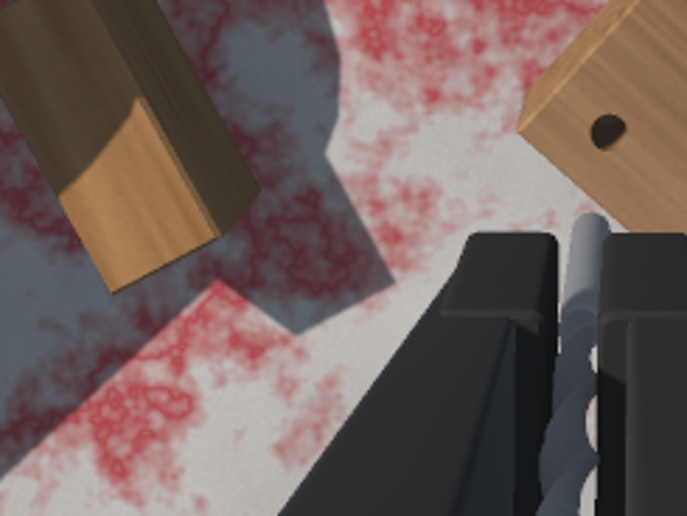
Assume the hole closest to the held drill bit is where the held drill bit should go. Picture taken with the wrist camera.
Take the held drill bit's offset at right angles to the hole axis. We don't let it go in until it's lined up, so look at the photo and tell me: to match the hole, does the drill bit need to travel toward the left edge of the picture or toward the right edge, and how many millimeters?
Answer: Toward the right edge, 2.5 mm
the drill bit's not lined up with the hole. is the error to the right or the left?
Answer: to the left
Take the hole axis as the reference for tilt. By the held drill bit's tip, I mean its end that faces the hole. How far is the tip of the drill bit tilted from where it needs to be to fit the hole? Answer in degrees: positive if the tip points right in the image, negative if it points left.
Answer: +2°
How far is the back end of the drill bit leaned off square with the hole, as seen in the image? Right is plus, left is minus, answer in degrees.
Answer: -2°
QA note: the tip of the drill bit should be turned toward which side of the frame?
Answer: Left
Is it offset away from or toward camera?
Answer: Toward
